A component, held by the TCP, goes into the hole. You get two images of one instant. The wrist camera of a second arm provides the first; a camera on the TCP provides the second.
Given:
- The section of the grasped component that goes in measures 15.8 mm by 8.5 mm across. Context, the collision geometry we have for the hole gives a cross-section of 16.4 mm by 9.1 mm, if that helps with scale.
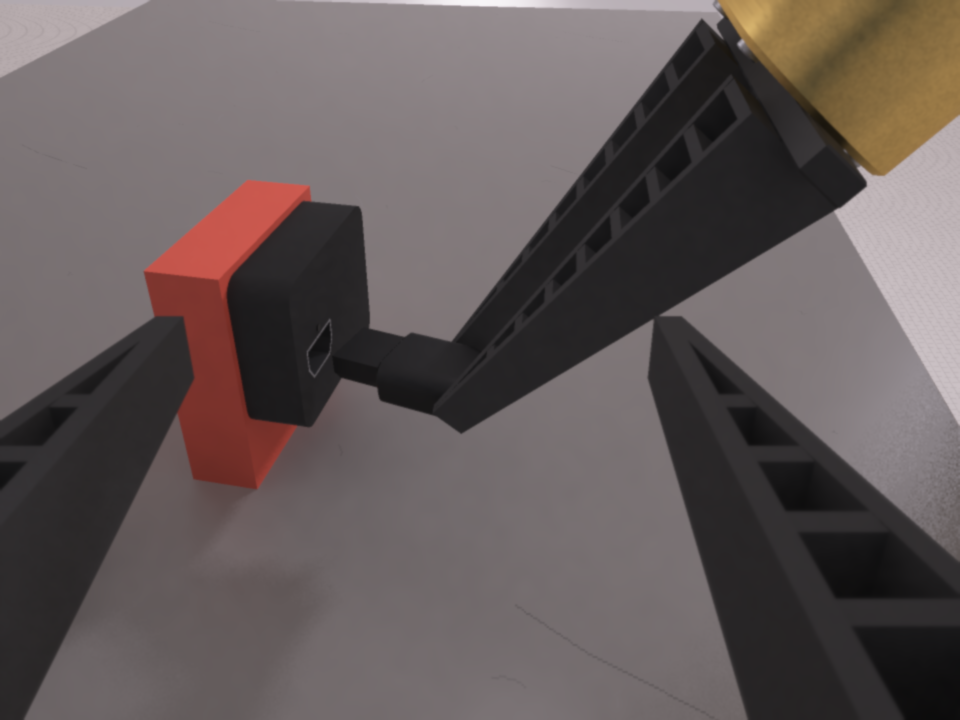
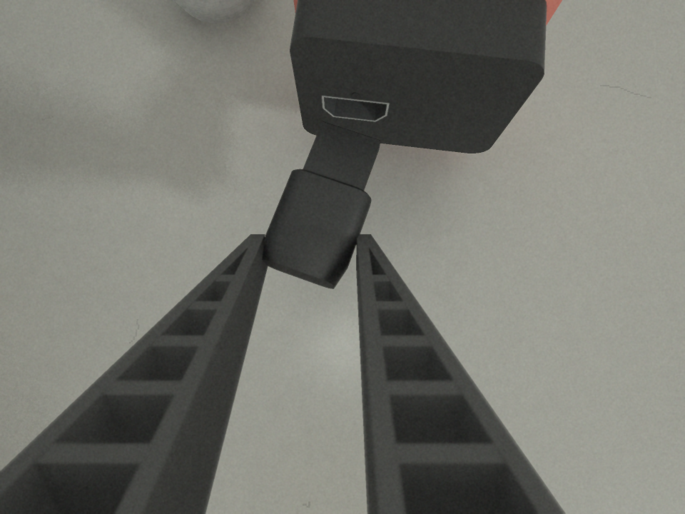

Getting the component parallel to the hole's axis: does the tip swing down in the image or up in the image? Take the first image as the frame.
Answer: down

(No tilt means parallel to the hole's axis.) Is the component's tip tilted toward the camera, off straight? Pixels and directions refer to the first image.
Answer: No.

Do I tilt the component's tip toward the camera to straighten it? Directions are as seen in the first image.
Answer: Yes.
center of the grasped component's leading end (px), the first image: (349, 354)
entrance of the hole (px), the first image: (320, 350)
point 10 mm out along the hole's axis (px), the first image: (355, 354)
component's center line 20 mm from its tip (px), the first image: (413, 370)
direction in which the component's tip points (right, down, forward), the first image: [-0.91, -0.22, 0.36]
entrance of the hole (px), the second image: (354, 109)
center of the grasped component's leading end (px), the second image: (351, 138)
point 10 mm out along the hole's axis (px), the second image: (350, 144)
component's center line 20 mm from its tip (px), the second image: (324, 206)
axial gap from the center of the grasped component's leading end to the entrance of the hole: 8.2 mm
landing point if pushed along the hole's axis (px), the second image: (354, 109)
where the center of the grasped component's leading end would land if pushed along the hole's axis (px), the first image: (320, 350)
